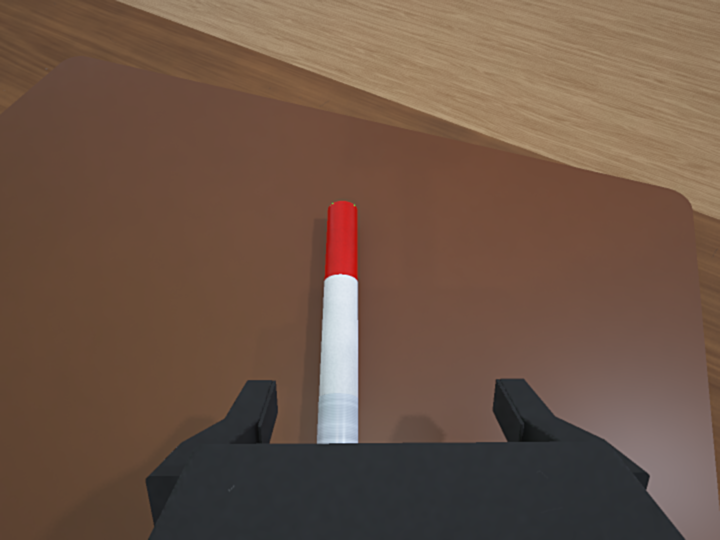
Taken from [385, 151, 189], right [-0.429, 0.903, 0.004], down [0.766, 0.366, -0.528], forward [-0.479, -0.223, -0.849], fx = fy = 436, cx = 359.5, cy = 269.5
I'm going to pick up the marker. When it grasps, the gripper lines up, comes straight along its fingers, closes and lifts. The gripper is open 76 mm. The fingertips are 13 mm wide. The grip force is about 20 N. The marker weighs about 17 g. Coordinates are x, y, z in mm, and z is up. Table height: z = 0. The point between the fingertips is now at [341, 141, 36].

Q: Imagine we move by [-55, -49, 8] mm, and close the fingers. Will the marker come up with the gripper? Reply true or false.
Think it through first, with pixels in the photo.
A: Open fingertips: [241, 222] and [422, 221]
Their height above the table: 45 mm
Way in: clear.
Between the pads: nothing. They close 31 mm to the side of it.
Answer: false

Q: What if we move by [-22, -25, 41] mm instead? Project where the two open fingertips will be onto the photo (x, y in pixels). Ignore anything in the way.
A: [223, 259] and [470, 258]

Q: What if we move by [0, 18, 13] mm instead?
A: [320, 408] and [560, 407]
